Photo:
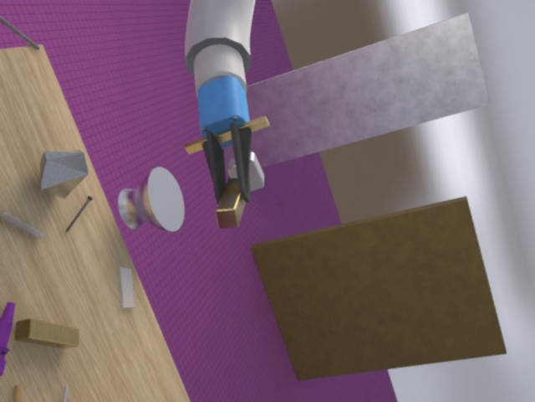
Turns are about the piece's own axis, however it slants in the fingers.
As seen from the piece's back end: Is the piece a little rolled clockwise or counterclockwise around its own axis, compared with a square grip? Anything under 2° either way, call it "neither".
counterclockwise

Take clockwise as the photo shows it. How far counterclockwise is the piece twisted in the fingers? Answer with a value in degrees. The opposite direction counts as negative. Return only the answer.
-13

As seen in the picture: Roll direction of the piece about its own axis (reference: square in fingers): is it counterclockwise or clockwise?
clockwise

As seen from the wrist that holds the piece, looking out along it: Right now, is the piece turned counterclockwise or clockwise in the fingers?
counterclockwise
